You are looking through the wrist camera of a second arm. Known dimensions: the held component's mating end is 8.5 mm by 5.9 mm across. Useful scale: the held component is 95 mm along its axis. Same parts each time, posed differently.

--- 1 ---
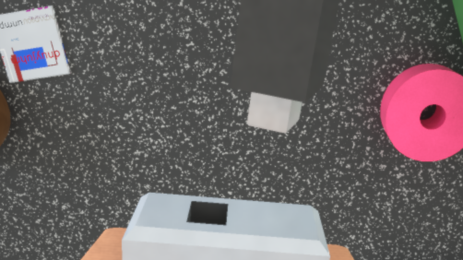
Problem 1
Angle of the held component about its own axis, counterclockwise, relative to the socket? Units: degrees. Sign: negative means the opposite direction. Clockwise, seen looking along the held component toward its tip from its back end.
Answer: -16.8
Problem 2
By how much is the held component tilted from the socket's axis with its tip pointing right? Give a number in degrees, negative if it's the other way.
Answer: -2.8
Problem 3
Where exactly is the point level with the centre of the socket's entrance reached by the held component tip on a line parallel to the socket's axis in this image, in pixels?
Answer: (263, 215)
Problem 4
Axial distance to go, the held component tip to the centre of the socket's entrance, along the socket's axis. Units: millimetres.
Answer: 15.1 mm

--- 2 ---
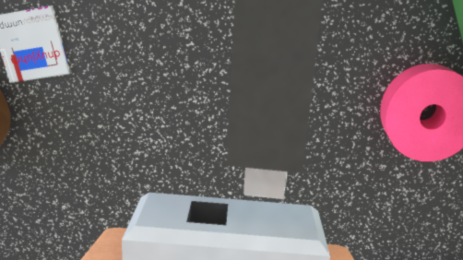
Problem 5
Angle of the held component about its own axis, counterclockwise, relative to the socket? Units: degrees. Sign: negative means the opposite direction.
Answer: -6.5
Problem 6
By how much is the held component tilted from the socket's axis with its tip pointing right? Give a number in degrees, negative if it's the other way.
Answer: 1.4
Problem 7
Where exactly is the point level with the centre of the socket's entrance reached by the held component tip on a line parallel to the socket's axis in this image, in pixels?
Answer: (262, 222)
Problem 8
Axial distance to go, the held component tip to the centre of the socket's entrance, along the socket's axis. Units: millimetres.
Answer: 5.9 mm

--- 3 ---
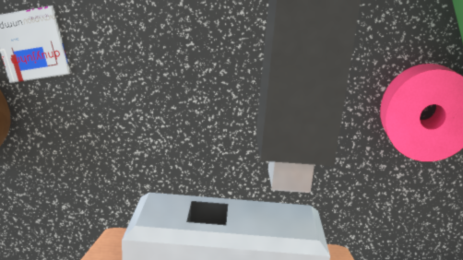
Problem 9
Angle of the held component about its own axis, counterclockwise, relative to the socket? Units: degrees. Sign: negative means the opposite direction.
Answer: 2.1
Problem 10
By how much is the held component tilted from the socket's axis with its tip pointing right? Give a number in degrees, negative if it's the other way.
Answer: 0.0
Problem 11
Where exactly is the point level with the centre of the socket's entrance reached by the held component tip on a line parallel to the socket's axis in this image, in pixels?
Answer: (283, 216)
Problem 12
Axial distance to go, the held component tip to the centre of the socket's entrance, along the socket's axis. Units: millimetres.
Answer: 6.0 mm

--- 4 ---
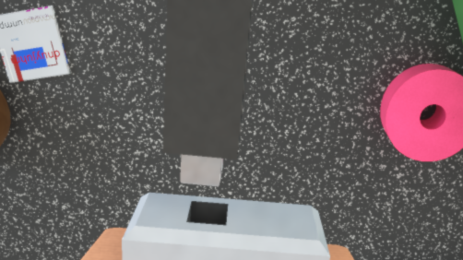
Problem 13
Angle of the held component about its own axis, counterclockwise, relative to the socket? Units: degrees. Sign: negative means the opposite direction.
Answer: -1.2
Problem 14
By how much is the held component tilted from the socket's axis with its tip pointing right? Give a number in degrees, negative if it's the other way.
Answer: -0.4
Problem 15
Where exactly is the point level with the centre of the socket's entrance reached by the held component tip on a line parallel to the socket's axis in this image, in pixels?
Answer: (200, 210)
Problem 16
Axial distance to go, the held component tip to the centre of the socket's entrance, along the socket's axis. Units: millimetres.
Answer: 5.9 mm

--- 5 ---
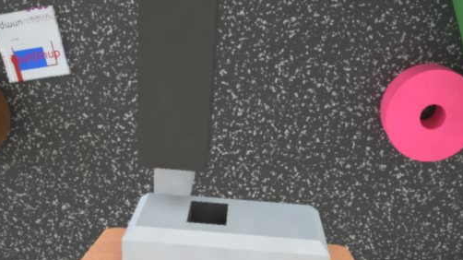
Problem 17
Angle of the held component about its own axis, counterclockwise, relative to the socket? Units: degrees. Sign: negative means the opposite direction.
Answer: 0.0
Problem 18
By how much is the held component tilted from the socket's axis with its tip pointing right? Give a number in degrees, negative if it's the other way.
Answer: -0.4
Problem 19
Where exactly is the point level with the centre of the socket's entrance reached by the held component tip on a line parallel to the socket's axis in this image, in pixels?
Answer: (174, 194)
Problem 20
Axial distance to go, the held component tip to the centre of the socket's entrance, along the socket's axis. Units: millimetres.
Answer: 1.6 mm

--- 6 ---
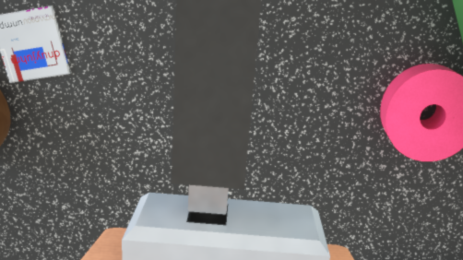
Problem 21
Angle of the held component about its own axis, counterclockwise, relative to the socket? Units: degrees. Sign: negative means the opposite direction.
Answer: 0.0
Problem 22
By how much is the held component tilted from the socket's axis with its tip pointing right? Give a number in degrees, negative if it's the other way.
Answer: 0.0
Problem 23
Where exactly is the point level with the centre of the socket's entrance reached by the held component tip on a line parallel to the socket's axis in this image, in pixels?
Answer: (208, 212)
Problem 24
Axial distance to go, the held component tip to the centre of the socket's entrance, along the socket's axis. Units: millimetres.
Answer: 1.7 mm

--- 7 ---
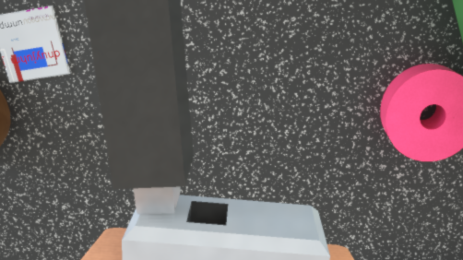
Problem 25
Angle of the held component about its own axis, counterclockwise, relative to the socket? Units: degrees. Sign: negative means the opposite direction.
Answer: 0.0
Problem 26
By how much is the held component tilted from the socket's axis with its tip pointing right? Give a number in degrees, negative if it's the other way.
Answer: 7.2
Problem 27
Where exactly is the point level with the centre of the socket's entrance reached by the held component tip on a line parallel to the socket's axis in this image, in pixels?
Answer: (159, 207)
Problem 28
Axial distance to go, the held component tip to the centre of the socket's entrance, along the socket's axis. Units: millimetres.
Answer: 0.7 mm

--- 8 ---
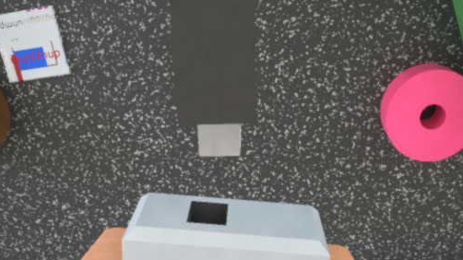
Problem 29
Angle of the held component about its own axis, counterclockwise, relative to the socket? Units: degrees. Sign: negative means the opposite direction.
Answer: 0.0
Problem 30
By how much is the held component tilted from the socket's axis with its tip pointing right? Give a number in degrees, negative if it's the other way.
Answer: 6.0
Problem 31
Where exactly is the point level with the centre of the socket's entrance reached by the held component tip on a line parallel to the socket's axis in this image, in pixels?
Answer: (216, 215)
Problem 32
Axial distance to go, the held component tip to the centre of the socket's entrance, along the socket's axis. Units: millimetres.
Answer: 11.2 mm
